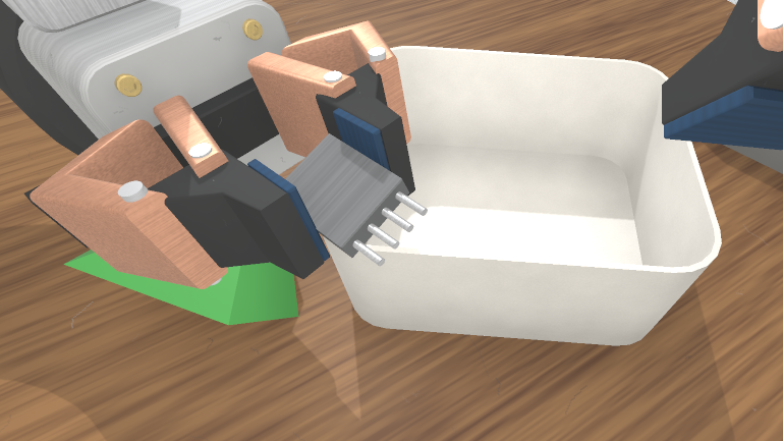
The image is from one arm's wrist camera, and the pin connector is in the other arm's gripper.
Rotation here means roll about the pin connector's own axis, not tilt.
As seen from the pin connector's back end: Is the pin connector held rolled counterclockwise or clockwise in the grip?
clockwise
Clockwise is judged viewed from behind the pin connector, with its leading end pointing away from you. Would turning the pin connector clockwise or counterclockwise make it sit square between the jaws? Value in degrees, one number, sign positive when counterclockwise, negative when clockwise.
+16
